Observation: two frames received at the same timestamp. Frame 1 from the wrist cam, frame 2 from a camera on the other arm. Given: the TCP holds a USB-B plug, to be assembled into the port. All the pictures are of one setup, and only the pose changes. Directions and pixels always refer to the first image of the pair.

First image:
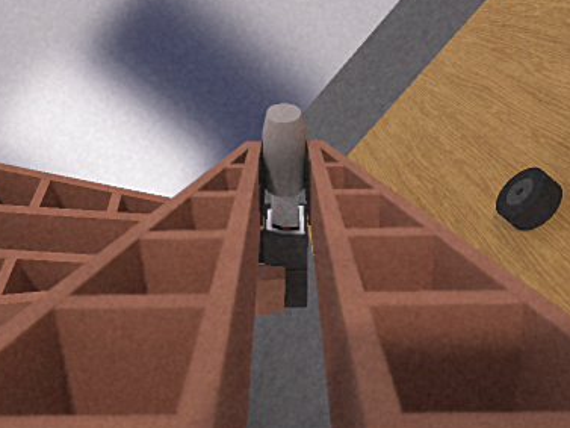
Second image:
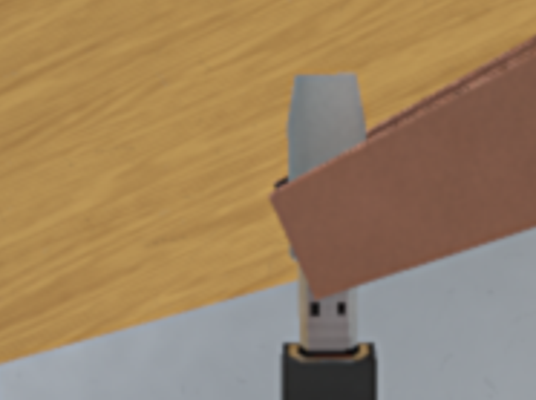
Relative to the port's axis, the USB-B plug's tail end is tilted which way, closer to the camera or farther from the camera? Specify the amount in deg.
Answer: 0 degrees

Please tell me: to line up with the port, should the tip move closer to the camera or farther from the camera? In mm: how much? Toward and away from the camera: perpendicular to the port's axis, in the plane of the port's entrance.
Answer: 0.0 mm

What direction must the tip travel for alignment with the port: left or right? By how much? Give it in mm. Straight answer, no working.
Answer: 0.0 mm
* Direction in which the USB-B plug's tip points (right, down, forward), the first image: [0.03, 0.79, 0.61]

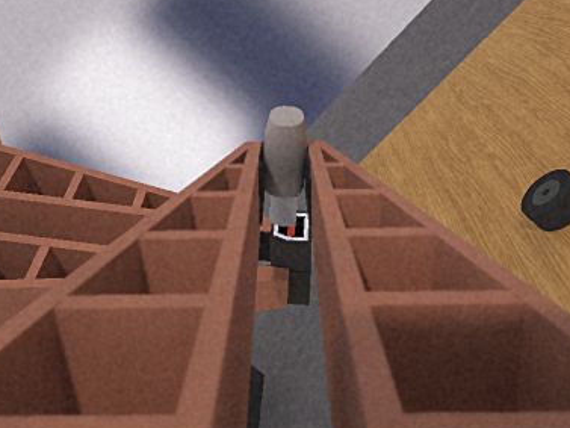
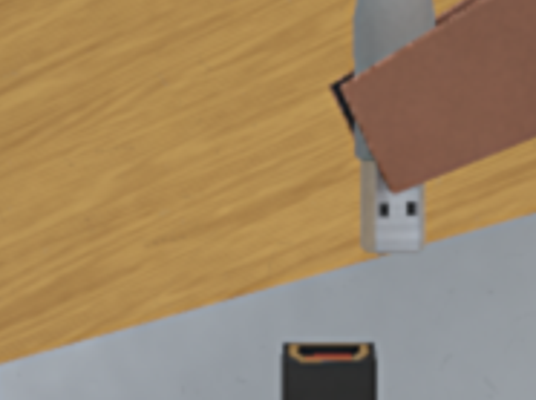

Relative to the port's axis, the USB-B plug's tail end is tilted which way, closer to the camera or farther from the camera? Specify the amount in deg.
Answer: 0 degrees

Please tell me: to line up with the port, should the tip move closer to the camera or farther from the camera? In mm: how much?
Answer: Farther, 8.6 mm

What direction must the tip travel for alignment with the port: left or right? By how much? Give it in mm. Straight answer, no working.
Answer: Right, 2.6 mm
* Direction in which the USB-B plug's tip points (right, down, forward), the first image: [-0.02, 0.77, 0.64]

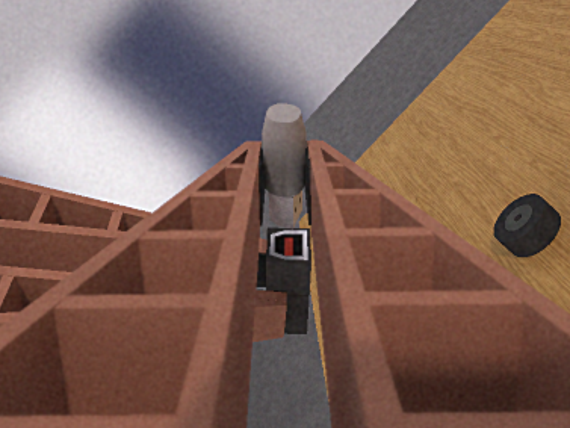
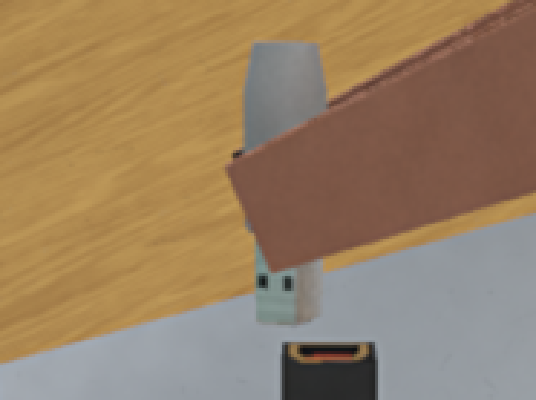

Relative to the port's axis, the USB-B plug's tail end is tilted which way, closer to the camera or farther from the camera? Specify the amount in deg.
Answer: Closer, 1 degree

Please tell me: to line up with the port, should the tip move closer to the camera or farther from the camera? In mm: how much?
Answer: Closer, 5.8 mm

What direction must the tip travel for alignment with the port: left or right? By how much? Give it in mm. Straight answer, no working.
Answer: Right, 1.2 mm
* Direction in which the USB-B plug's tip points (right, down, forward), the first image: [0.03, 0.79, 0.61]

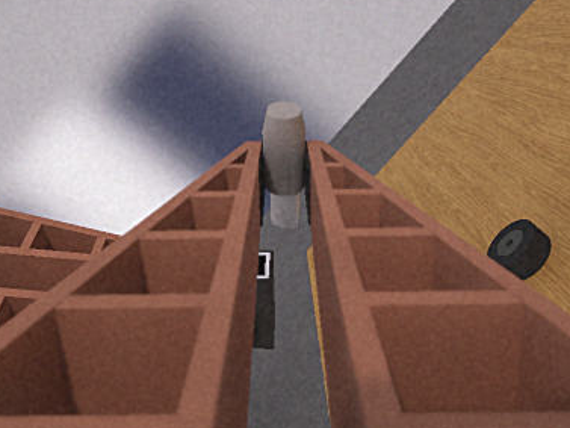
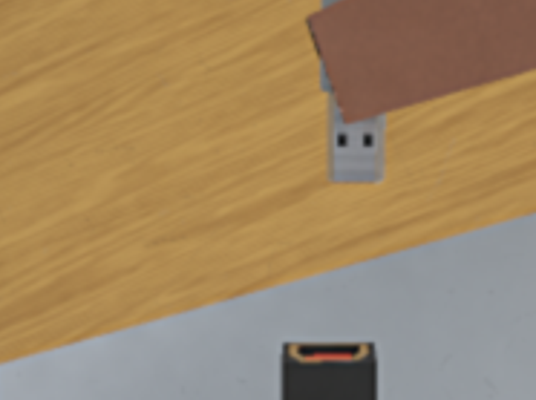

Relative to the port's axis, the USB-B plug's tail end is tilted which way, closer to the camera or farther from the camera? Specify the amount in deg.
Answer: Closer, 1 degree

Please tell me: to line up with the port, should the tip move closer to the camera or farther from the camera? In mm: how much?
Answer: Farther, 4.6 mm

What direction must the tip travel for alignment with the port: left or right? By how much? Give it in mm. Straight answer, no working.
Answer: Left, 10.0 mm
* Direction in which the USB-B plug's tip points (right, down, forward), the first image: [0.02, 0.82, 0.57]

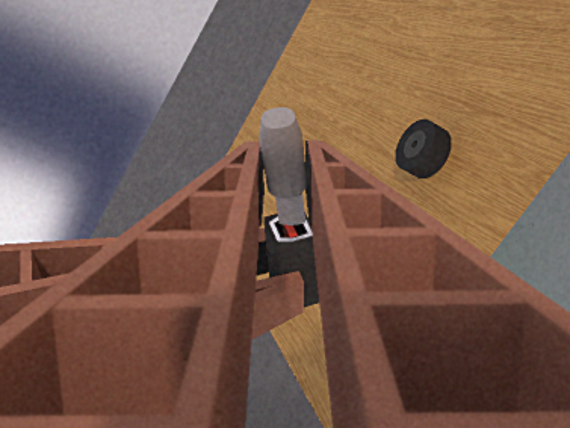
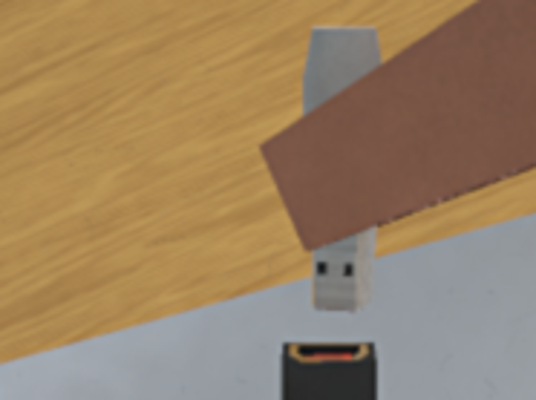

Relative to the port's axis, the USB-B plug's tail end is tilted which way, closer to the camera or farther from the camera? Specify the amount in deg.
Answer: Closer, 2 degrees

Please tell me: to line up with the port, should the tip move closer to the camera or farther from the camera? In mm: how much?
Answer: Farther, 1.6 mm

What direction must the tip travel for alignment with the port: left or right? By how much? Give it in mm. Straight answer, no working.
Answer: Left, 0.5 mm
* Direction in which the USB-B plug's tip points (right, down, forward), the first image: [0.11, 0.75, 0.65]
